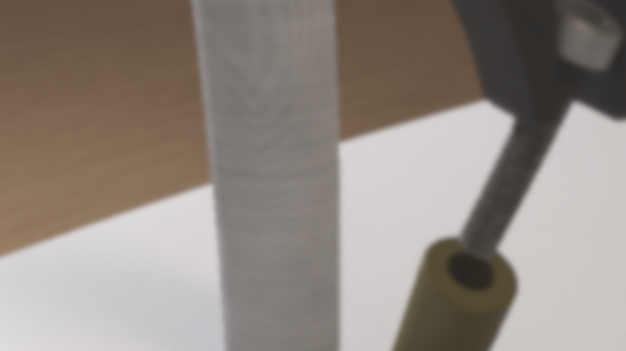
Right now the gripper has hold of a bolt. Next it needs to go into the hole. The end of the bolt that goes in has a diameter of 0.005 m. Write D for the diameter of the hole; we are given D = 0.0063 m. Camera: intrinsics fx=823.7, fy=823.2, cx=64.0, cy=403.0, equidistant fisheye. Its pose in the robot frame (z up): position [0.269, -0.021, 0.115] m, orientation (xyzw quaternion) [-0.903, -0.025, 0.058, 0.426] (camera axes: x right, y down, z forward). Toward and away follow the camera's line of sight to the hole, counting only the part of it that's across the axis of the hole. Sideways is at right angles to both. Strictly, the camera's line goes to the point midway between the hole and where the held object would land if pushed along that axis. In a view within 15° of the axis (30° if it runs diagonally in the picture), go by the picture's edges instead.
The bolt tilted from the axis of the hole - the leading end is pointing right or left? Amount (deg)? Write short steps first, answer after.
Leading end at (476, 244)
30 mm back along its center line: (582, 26)
If it were straight, that would be at (548, 23)
The difference has a component of 34.1 px right
At about 10.46 px/mm, that's 34.1 / 10.46 = 3.3 mm
Its back end leans asin(3.3 / 30) = 6° that way, so its leading end points left
Final answer: left, 6°
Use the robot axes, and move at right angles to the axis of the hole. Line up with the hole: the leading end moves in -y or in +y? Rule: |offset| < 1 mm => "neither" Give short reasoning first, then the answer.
Move right ≈ 0.5 mm, along [0.87, -0.47, -0.14]
Move away from the camera ≈ -1.6 mm, along [0.49, 0.83, 0.26]
y: 0.5 × -0.47 + -1.6 × 0.83 = -1.6 mm
Final answer: -y
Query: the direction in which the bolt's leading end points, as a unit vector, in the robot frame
[-0.14, 0.27, -0.95]
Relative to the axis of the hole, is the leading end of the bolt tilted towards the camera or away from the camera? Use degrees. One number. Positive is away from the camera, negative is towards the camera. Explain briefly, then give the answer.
If it were straight, the bolt would be seen about 49° from end-on
It's seen about 54° from end-on
Its back end leans 54 - 49 = 5° away from the camera, so its leading end points towards the camera
Final answer: -5
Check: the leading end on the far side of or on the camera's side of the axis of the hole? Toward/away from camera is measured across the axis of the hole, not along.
far side
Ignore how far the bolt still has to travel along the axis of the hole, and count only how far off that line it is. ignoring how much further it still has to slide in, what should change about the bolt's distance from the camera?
make it closer
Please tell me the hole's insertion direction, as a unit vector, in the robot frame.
[0.00, 0.29, -0.96]
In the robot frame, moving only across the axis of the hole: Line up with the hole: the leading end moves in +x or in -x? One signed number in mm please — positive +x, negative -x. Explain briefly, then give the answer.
Move right ≈ 0.5 mm, along [0.87, -0.47, -0.14]
Move away from the camera ≈ -1.6 mm, along [0.49, 0.83, 0.26]
x: 0.5 × 0.87 + -1.6 × 0.49 = -0.3 mm
Final answer: -0.3
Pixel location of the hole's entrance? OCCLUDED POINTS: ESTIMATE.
(471, 271)
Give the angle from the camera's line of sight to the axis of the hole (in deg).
47°
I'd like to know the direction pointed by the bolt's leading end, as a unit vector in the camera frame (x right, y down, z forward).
[-0.03, 0.57, 0.82]
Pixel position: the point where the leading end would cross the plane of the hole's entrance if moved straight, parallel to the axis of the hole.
(470, 261)
